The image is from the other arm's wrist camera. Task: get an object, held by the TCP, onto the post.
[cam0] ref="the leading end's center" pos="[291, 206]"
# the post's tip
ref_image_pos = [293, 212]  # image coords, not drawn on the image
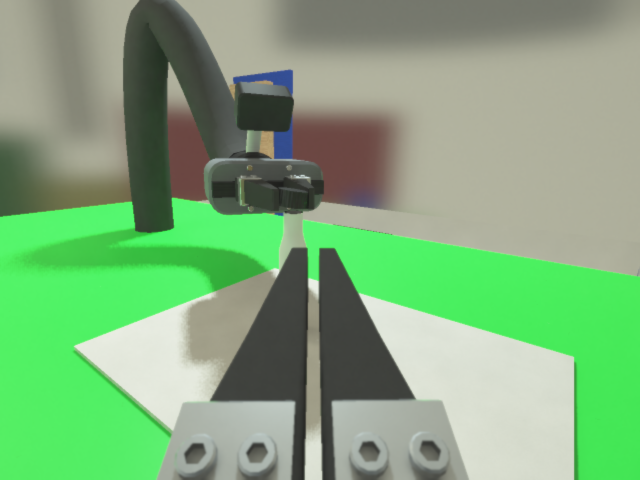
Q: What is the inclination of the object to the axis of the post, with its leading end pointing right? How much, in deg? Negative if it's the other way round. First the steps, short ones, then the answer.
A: Leading end at [291, 206]
10 mm back along its center line: [292, 191]
If it were straight, that would be at [290, 191]
The difference has a component of 1.9 px right
At about 1.46 px/mm, that's 1.9 / 1.46 = 1.3 mm
Its upper end leans asin(1.3 / 10) = 7° that way, so its leading end points left
=> -7
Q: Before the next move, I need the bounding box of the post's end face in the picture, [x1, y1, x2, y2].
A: [283, 210, 303, 213]
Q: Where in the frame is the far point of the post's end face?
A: [293, 210]
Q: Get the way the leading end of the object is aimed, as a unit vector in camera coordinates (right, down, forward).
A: [-0.15, 0.96, 0.22]
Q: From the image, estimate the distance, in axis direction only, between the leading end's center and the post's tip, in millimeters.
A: 4.2 mm
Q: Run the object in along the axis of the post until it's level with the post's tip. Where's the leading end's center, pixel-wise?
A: [291, 212]
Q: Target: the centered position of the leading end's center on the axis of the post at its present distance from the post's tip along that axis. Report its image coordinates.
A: [293, 206]
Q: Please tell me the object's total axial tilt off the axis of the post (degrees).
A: 8°
